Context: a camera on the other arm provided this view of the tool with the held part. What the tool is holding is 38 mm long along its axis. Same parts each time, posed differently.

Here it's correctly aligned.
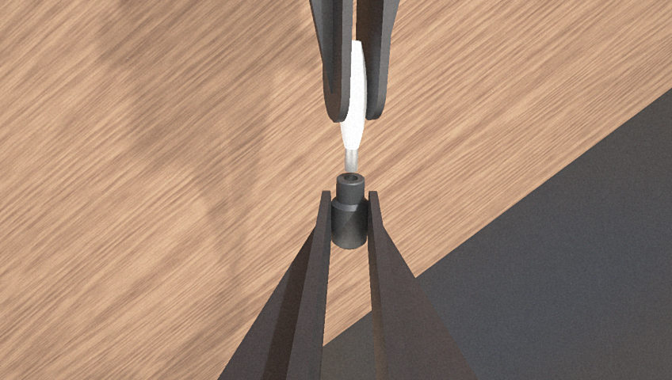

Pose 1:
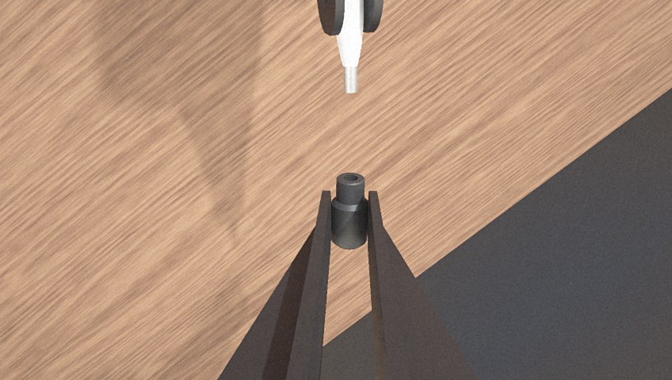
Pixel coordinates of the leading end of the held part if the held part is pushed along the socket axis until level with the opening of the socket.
(348, 172)

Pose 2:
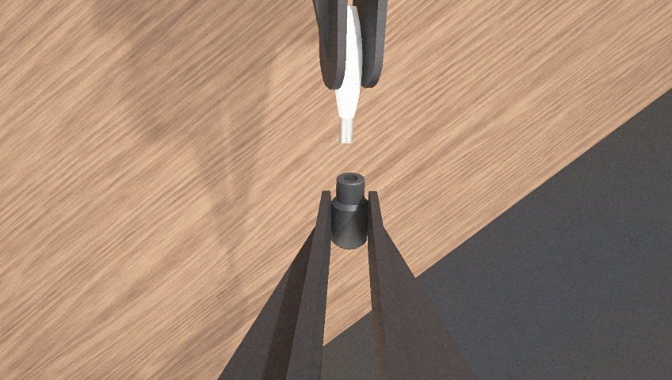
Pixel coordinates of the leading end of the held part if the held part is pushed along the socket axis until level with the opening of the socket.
(344, 177)

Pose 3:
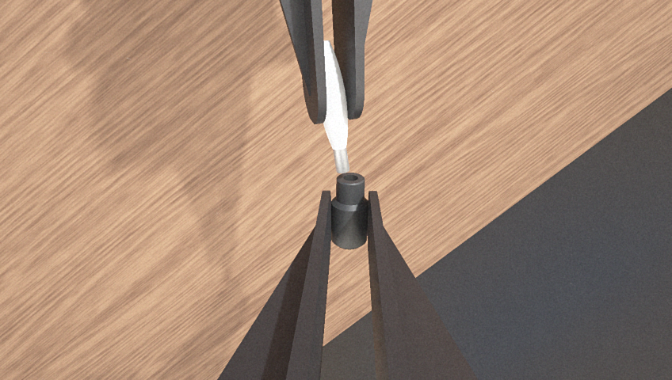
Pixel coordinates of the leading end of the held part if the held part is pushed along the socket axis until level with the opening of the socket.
(342, 180)

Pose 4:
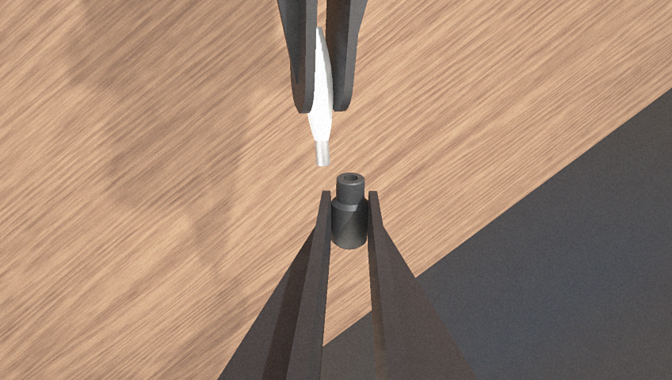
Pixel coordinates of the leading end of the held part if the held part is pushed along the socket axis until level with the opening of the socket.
(323, 185)

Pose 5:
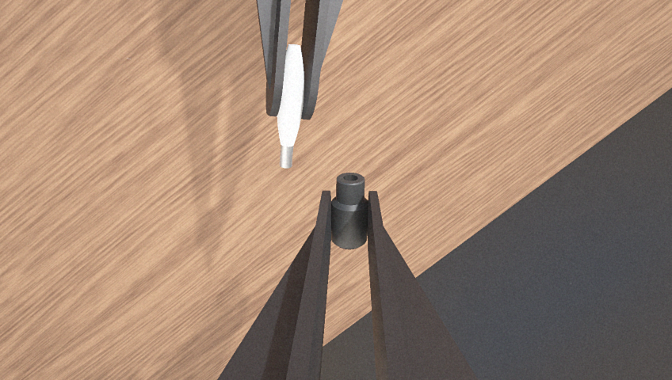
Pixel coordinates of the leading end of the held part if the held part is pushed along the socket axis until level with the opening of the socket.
(285, 167)

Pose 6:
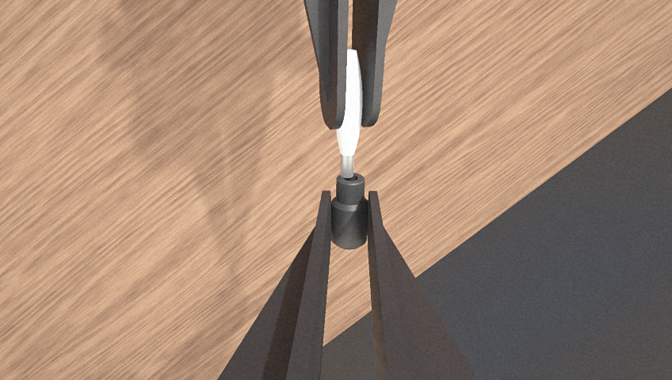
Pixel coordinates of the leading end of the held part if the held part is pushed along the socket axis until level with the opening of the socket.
(346, 176)
